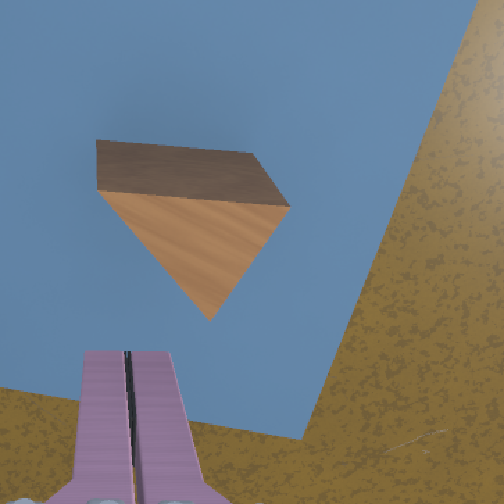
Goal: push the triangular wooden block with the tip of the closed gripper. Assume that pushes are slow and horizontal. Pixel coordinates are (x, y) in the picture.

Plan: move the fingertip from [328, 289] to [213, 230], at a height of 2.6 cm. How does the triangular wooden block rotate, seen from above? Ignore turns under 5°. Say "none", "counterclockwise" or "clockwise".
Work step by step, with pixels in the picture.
In the picture, it goes mostly left.
The center of mass is at [188, 208]. Projected to the push's height, it's at [191, 218].
The push's line passes through the center of mass.
Pushing left, through the center of mass, slides it with almost no turn.
Answer: none
